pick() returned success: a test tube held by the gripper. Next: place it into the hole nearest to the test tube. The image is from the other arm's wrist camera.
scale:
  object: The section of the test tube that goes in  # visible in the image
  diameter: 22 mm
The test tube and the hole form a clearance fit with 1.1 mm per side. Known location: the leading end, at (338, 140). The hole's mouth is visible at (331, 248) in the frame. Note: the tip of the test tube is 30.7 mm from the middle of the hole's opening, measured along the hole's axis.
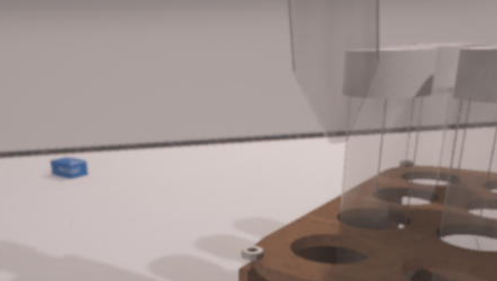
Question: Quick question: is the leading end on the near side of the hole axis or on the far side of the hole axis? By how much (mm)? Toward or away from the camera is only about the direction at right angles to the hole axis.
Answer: Far side, 4.2 mm
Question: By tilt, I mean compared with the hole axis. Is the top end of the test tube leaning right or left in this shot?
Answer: Left.
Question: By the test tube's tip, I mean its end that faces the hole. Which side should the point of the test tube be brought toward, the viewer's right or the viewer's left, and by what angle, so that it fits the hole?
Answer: The viewer's left, 6.1°
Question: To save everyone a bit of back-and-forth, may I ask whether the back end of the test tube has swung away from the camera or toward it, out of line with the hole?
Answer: Toward
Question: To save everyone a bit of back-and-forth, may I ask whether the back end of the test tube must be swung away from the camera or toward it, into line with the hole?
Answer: Away
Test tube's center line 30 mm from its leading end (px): (333, 24)
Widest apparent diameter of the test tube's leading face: 20 px
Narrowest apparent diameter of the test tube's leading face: 6 px
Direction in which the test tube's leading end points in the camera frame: [0.16, 0.87, 0.47]
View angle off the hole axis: 68.7°
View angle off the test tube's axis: 73.6°
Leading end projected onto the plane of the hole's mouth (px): (331, 242)
